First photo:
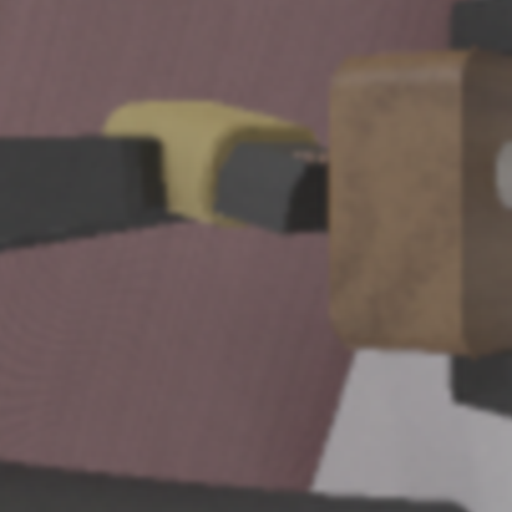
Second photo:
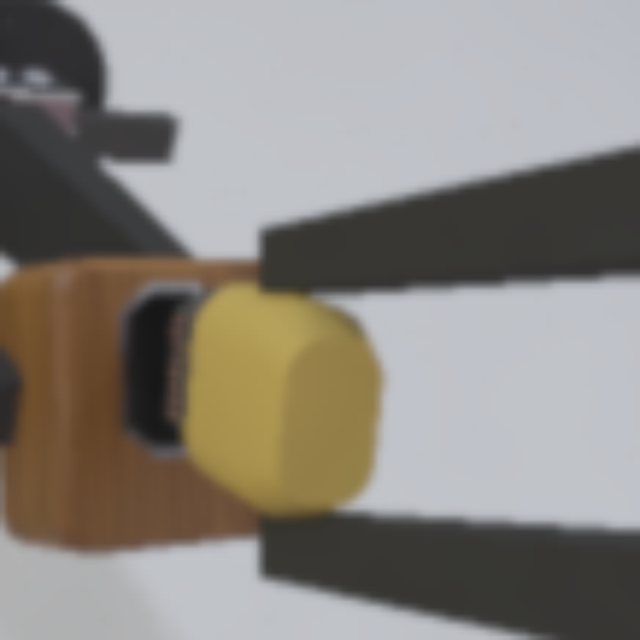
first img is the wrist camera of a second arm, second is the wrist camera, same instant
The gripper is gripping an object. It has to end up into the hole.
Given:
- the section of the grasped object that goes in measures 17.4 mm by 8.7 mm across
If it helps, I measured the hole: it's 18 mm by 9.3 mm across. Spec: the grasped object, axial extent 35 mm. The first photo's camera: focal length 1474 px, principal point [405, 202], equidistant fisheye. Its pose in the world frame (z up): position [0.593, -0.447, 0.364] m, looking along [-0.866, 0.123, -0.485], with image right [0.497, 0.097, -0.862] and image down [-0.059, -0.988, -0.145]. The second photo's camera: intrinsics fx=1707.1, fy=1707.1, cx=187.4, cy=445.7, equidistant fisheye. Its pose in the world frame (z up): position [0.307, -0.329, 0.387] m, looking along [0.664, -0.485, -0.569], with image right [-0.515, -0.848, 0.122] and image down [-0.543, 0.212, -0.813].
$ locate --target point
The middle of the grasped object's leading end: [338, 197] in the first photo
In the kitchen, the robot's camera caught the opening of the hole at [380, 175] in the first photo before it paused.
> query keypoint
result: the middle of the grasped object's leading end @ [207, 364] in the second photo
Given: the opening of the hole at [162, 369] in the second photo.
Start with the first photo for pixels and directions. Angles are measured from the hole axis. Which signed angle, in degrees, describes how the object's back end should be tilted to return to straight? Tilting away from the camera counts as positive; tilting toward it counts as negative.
-10°
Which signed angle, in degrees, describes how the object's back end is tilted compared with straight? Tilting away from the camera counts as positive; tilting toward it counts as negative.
+10°
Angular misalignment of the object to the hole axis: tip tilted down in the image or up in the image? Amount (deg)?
Down, 12°
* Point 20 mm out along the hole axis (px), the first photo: [240, 177]
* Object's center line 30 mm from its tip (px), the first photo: [170, 148]
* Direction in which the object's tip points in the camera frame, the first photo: [0.77, 0.22, -0.60]
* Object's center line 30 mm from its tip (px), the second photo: [312, 414]
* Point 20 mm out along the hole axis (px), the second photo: [260, 367]
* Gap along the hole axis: 5.6 mm
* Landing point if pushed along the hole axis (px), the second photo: [181, 365]
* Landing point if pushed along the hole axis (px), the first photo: [379, 197]
